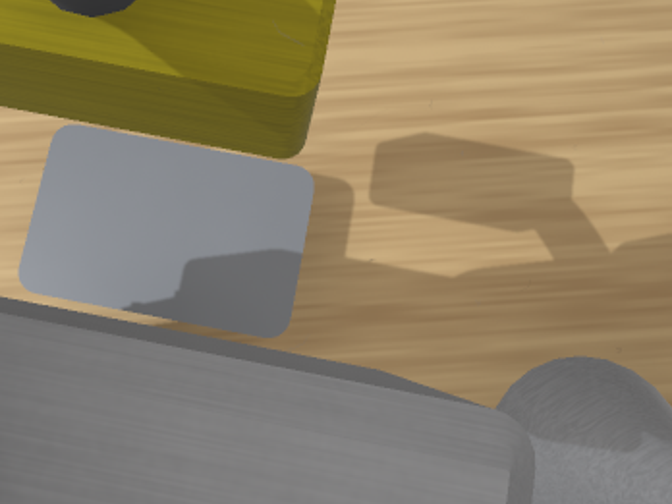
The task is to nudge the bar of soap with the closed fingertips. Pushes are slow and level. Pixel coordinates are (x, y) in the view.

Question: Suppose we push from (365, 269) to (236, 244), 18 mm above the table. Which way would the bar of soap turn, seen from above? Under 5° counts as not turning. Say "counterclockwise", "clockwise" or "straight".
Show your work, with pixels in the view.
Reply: In the view, it goes mostly left.
The center of mass is at (174, 234).
The push's line passes through the center of mass.
Pushing left, through the center of mass, slides it with almost no turn.
Answer: straight
